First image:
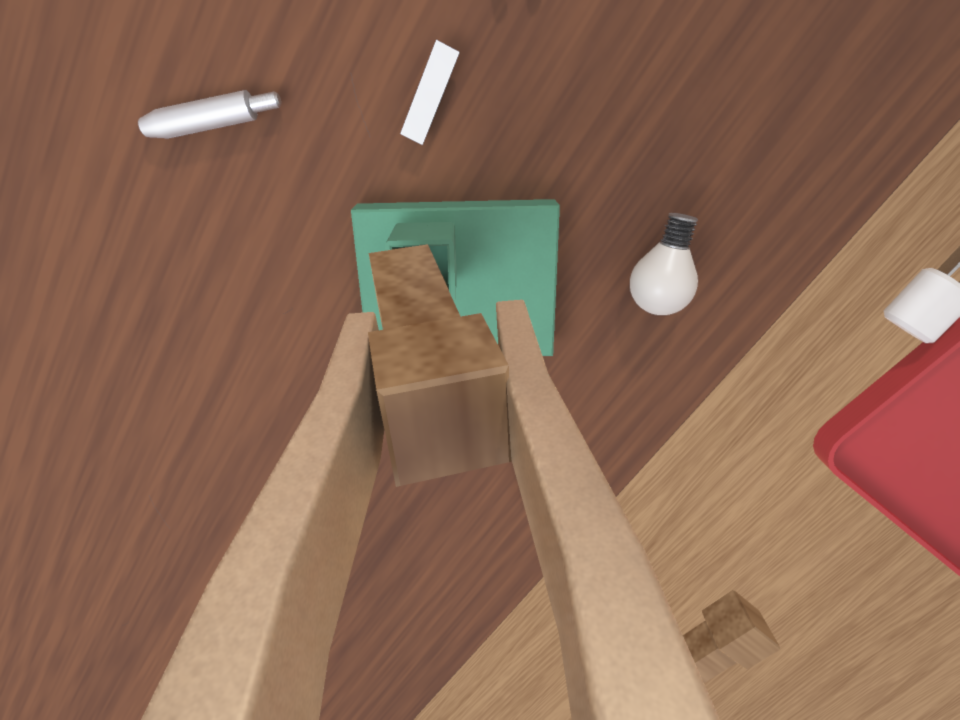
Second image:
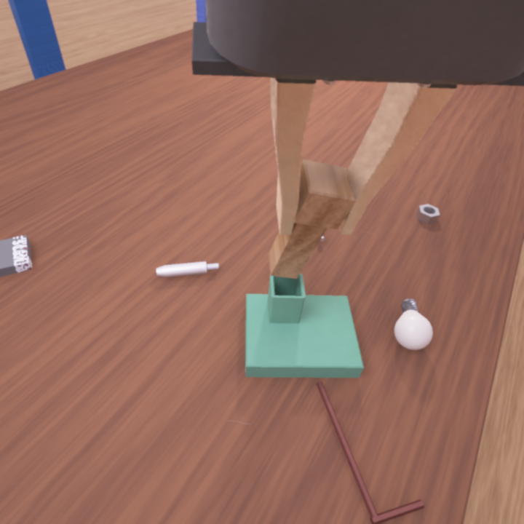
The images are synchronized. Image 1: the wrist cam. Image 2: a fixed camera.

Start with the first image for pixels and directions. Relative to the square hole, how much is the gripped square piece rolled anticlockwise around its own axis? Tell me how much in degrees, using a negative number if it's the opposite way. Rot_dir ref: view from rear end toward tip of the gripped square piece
3
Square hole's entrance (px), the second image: x=287, y=284

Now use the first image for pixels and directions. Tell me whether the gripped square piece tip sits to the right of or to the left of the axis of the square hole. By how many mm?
Left, 6 mm

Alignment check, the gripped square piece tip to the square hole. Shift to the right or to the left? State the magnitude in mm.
Right, 6 mm

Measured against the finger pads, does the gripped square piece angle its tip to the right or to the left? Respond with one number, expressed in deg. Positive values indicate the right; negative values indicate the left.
-12
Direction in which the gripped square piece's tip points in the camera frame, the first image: [-0.24, -0.53, 0.82]

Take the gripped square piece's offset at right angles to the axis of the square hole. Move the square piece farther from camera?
Yes

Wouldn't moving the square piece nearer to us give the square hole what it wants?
No
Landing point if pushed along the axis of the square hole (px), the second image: x=280, y=280
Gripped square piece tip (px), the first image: x=402, y=276
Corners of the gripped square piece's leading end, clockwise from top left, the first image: x=368, y=253, x=427, y=244, x=433, y=297, x=378, y=306
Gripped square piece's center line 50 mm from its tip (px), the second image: x=309, y=216
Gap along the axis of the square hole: 15 mm
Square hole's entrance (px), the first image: x=421, y=273

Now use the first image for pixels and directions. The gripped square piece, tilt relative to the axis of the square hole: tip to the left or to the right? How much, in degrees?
Left, 14 degrees

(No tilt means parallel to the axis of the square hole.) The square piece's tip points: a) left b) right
a
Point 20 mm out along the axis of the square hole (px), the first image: x=416, y=292
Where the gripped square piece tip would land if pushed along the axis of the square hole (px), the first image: x=406, y=263
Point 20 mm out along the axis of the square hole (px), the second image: x=290, y=264
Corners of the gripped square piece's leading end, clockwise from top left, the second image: x=268, y=253, x=293, y=256, x=296, y=278, x=270, y=275

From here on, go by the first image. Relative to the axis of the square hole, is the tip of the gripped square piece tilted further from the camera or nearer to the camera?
Nearer

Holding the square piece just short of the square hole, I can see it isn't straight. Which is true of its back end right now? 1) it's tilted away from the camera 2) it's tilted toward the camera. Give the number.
1
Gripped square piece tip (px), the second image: x=282, y=265
